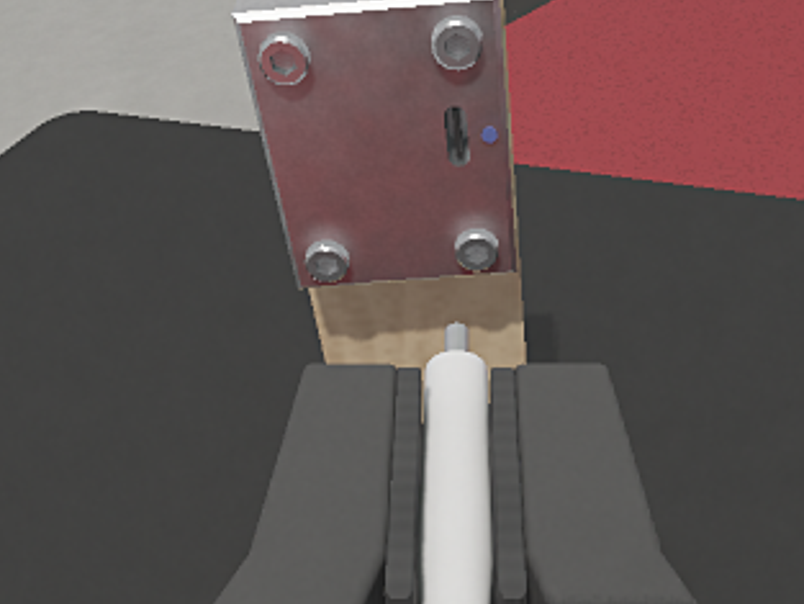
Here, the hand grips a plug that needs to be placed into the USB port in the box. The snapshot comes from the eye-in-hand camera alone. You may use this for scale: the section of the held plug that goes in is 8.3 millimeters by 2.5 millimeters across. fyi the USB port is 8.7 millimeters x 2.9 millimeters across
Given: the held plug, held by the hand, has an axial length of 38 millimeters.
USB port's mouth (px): (457, 136)
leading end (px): (456, 353)
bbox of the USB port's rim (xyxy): [443, 106, 469, 166]
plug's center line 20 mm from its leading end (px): (455, 491)
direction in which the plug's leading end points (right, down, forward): [0.01, -0.68, 0.74]
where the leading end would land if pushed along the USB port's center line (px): (457, 159)
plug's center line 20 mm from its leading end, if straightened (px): (456, 493)

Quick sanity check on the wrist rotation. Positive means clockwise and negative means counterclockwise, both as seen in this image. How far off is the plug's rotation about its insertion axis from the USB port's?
5°

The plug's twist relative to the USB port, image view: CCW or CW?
CW

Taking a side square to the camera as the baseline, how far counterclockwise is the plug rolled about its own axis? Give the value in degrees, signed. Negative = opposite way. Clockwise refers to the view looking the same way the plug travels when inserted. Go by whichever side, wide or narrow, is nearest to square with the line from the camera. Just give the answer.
0

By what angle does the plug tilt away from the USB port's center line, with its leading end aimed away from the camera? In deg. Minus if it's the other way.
+1

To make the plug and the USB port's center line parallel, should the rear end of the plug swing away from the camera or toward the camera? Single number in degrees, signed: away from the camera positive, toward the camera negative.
+1

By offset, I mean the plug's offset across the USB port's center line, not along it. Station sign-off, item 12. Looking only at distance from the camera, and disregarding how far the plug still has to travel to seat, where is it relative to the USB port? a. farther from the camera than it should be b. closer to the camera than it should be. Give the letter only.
a

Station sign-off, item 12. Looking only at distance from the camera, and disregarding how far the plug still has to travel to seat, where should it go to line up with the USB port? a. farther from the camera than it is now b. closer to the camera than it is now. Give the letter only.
b
